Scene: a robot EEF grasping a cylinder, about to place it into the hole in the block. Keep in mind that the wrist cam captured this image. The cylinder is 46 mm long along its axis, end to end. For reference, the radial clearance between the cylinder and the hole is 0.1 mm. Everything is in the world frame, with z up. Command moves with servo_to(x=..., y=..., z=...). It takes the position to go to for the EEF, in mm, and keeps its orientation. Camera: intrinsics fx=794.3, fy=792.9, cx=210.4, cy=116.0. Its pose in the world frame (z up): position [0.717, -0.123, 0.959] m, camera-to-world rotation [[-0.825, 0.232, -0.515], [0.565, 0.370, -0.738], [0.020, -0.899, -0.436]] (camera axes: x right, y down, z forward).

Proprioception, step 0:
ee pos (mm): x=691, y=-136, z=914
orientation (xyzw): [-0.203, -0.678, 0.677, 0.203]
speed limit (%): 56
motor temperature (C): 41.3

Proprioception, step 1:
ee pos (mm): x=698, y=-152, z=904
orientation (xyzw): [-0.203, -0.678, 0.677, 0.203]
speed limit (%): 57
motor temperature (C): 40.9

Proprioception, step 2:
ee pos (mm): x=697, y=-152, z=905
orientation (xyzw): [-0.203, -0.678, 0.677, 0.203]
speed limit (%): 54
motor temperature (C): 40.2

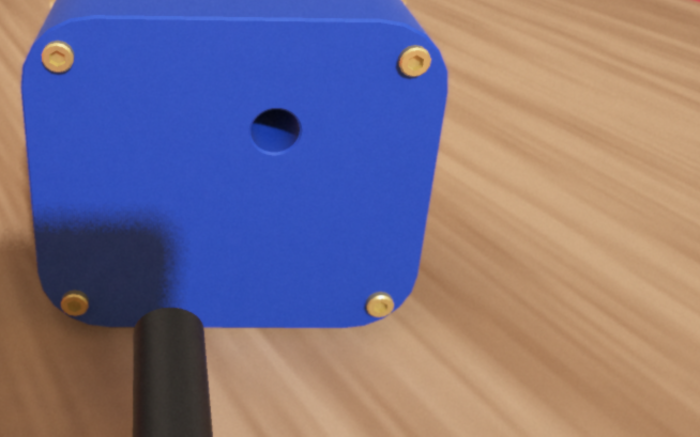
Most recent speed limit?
54%
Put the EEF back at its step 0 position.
servo_to(x=691, y=-136, z=914)
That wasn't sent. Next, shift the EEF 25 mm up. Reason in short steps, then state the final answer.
Now at x=697, y=-152, z=905
Move by x=0, y=0, z=25
x: 697 + 0 = 697
y: -152 + 0 = -152
z: 905 + 25 = 930
Answer: servo_to(x=697, y=-152, z=930)
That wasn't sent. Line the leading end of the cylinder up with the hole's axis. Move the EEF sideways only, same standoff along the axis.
servo_to(x=686, y=-145, z=905)
